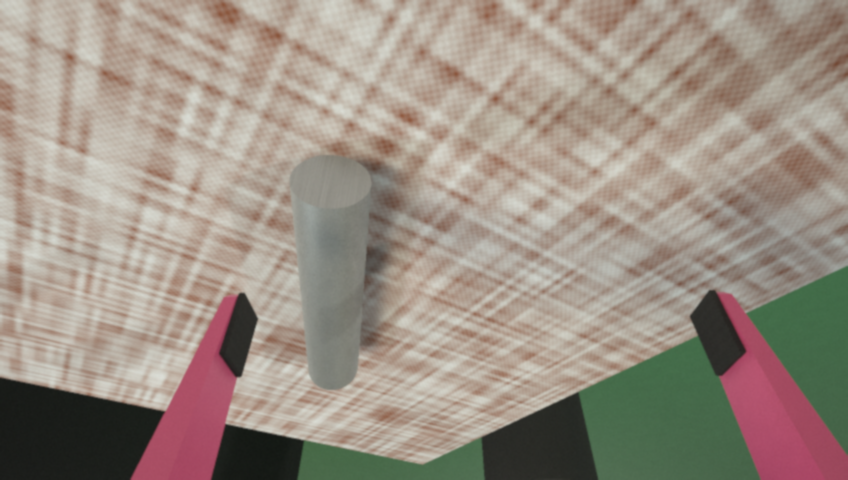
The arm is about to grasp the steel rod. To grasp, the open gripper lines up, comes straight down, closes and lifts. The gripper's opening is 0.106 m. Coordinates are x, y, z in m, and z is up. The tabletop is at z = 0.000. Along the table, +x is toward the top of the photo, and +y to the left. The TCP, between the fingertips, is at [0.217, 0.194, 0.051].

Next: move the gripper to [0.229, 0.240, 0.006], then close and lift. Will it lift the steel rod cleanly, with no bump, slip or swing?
No
